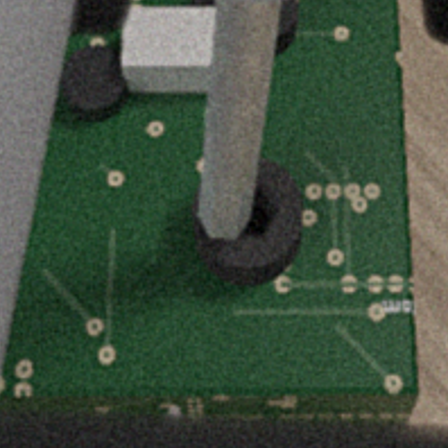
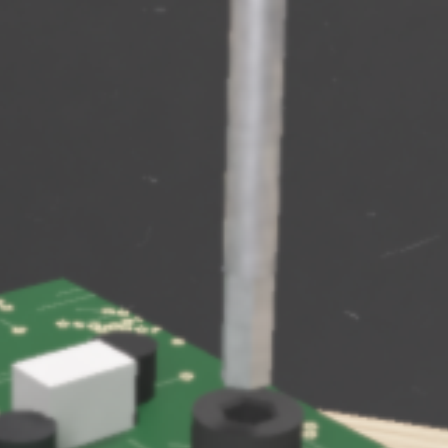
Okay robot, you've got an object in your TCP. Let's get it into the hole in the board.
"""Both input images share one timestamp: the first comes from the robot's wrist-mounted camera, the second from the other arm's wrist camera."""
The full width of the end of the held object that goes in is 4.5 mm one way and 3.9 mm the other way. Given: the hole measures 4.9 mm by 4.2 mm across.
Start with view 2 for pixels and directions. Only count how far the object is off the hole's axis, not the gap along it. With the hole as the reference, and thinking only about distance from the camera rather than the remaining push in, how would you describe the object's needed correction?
Further from the camera
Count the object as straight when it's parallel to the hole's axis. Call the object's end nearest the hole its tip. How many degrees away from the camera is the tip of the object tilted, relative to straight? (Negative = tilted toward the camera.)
-6°
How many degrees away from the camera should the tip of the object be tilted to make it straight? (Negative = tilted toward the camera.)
6°
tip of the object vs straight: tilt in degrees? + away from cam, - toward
-6°
